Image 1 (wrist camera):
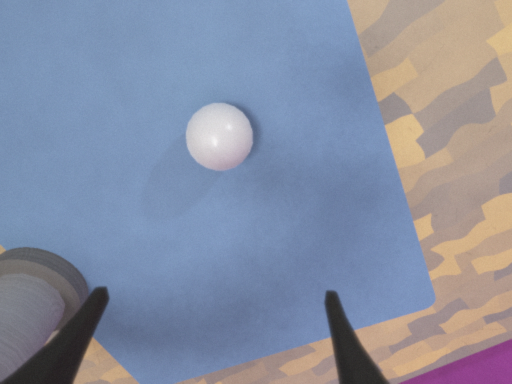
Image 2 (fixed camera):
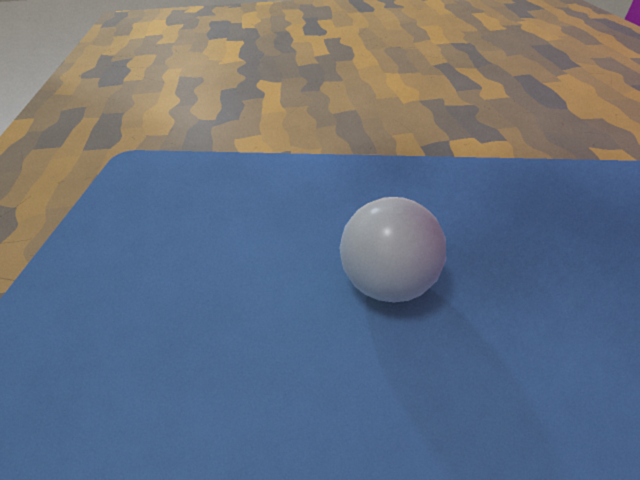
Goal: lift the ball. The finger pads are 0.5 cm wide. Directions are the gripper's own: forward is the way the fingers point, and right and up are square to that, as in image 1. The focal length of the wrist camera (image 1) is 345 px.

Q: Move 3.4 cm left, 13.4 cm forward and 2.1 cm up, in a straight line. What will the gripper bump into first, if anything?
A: Nothing

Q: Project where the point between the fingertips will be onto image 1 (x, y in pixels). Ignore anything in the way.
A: (182, 94)

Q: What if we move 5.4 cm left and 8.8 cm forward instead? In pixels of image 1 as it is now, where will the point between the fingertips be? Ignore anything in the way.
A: (125, 159)
